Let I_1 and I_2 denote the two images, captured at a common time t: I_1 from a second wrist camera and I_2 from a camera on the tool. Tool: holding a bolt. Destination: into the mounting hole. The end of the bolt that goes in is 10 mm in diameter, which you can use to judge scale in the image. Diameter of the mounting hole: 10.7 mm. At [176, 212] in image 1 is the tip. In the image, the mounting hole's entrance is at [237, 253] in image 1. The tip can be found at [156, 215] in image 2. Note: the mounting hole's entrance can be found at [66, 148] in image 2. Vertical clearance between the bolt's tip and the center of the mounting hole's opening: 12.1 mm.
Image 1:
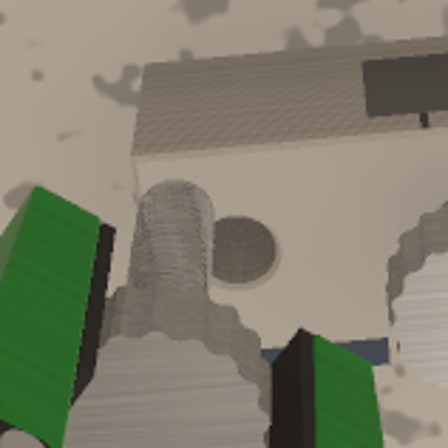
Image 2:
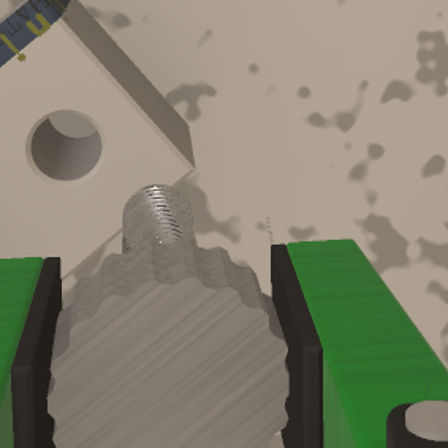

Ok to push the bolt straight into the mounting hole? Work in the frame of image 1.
Not yet. Swing the bolt's tail end 2 degrees away from the camera, pivoting on its tip. Move the bolt 0.0083 m right and 0.0128 m away from the camera. Then slide it straight in.

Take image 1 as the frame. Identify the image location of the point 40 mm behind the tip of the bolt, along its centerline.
[157, 390]

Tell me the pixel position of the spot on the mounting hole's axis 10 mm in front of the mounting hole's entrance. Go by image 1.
[235, 293]

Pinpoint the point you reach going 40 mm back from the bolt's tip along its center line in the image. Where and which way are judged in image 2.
[168, 354]

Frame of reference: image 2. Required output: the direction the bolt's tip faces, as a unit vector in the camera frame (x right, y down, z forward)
[-0.16, -0.14, 0.98]

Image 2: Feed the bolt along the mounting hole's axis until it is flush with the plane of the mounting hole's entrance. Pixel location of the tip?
[156, 189]

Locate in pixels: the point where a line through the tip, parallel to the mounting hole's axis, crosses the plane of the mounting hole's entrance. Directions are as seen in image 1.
[180, 166]
